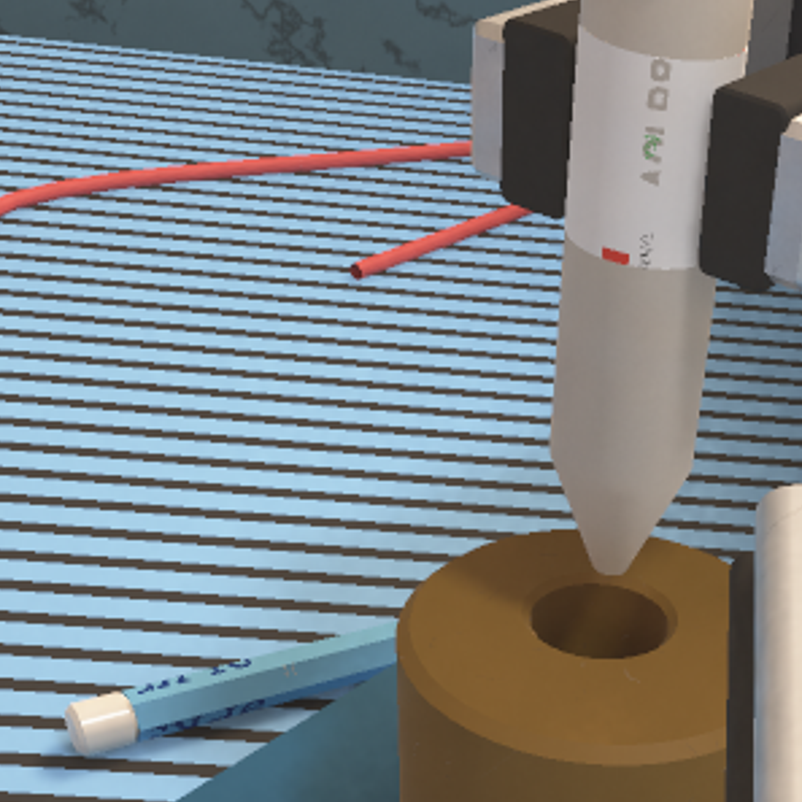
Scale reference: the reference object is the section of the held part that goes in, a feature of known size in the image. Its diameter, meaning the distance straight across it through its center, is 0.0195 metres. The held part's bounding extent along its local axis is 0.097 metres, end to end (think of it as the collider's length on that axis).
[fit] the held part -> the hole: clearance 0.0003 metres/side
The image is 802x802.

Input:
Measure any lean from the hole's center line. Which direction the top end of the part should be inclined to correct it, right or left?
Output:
It should be inclined to the left.
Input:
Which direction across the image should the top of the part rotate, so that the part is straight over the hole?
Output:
Left
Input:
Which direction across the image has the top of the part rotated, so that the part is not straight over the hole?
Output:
Right
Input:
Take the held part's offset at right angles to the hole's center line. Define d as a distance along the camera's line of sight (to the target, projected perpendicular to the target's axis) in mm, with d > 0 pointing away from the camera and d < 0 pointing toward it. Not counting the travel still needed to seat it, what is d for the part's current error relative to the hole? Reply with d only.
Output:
1
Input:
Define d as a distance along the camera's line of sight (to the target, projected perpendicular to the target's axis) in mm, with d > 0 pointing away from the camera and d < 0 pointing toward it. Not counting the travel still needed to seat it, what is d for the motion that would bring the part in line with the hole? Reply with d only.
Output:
-1
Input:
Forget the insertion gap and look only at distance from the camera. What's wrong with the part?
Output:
Too far from the camera.
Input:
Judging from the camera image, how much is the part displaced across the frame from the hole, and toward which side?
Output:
1 mm toward the right
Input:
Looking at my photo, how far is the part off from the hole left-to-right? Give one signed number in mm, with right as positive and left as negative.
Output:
+1 mm
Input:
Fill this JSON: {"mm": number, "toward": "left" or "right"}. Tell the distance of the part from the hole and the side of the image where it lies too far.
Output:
{"mm": 1, "toward": "right"}
